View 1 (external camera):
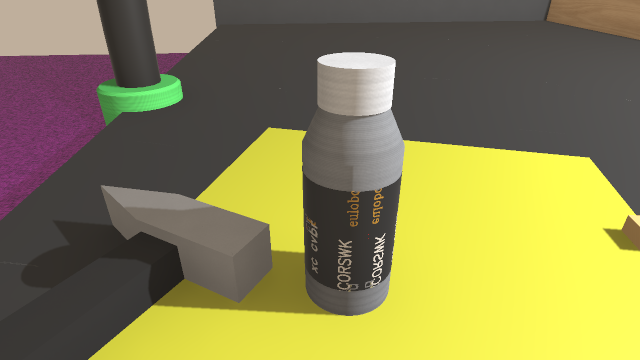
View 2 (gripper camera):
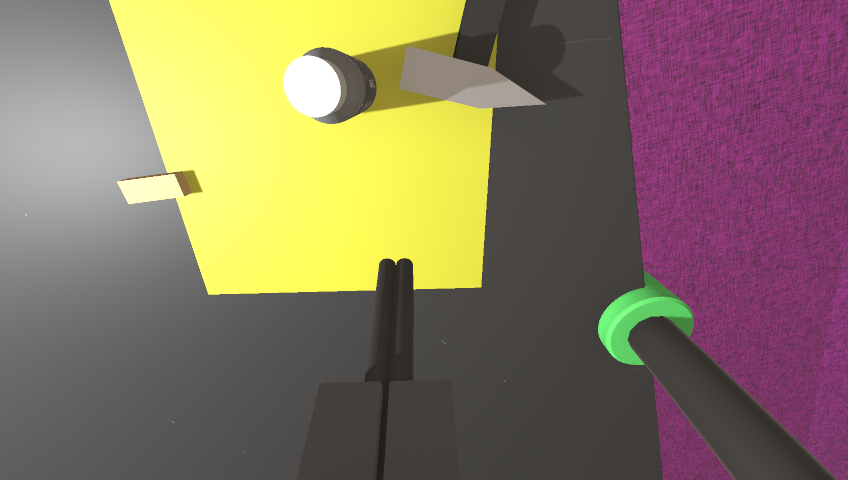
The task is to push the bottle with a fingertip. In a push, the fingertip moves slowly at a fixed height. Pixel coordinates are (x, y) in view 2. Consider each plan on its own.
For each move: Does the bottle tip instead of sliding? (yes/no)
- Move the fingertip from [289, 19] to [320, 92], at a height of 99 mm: yes
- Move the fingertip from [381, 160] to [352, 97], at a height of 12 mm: no
